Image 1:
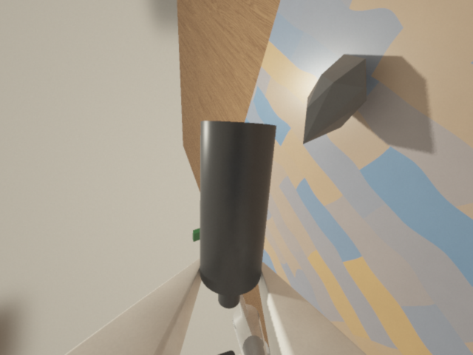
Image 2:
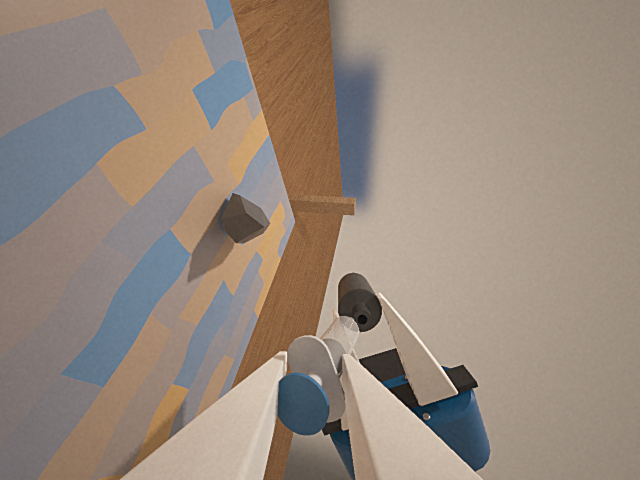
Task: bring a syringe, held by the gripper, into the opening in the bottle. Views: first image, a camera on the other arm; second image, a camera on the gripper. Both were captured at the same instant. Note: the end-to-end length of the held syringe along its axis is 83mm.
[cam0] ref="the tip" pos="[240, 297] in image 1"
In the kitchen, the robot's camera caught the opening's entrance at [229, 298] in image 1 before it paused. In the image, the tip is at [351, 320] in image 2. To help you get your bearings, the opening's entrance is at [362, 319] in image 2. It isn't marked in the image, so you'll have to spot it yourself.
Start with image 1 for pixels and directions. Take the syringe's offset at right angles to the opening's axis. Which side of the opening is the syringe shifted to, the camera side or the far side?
The far side, 3.2 mm.
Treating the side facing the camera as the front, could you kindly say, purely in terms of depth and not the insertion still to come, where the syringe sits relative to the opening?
Behind it
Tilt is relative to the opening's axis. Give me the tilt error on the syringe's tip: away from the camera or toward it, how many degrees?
Toward the camera, 5.7°
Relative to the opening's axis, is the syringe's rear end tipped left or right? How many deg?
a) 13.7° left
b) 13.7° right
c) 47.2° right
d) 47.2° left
b
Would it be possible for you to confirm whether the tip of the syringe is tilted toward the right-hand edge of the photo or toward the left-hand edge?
It is tilted toward the left-hand edge.
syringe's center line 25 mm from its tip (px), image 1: [247, 325]
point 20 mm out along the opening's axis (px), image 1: [227, 325]
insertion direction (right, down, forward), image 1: [0.05, -0.97, -0.24]
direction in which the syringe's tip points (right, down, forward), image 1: [-0.19, -0.93, -0.32]
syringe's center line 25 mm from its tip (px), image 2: [342, 335]
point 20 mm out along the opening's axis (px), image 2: [365, 331]
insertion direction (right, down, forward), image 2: [0.08, -0.02, 1.00]
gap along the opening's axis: 2.1 mm
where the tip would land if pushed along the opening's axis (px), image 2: [351, 318]
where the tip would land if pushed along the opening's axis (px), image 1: [240, 294]
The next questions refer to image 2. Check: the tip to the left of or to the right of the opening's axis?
left
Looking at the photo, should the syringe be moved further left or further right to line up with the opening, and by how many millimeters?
Further right, 7.0 mm
